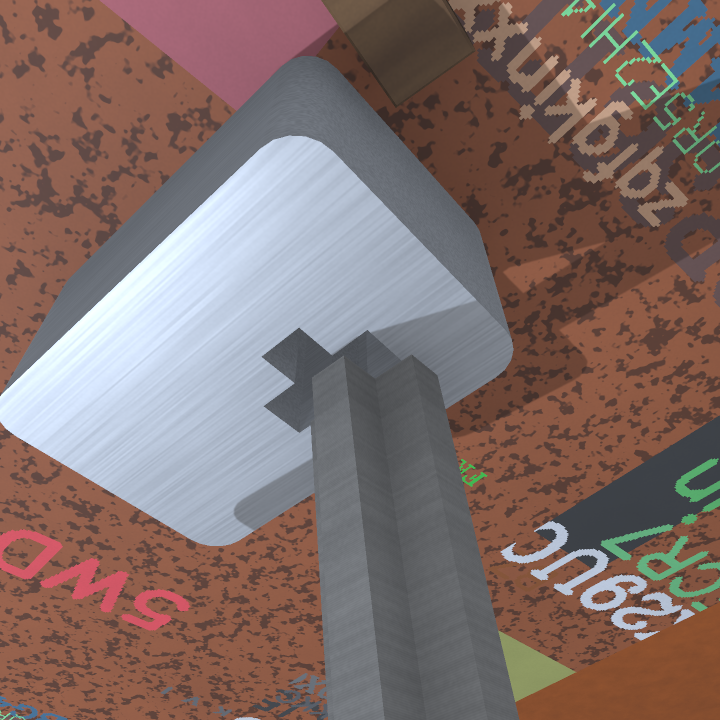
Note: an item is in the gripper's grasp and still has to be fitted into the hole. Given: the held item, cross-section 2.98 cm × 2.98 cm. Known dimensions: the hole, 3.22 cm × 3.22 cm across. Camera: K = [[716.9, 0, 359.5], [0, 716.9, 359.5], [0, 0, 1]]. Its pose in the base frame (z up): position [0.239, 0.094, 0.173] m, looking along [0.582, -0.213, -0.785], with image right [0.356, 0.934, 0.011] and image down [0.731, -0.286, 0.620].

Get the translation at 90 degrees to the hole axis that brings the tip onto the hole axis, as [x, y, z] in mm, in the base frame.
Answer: [-5.6, -7.8, 0.0]

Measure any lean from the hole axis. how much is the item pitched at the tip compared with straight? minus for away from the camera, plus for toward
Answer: +6°

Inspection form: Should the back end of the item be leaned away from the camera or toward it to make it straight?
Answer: The back end should be leaned 6° toward the camera.

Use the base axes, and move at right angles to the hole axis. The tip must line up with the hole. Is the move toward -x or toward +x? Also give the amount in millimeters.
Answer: -x, 5.6 mm

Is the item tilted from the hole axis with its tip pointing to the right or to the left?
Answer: left

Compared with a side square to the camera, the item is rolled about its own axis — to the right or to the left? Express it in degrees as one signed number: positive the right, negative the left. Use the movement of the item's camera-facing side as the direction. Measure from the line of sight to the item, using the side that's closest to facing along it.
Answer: -35

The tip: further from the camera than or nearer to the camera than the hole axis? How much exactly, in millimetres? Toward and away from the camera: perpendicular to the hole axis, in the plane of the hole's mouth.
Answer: further, 2.4 mm
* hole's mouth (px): (331, 384)
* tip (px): (372, 398)
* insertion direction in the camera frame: [-0.01, -0.62, 0.78]
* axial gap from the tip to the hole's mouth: 2.3 mm
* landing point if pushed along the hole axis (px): (372, 392)
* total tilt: 8°
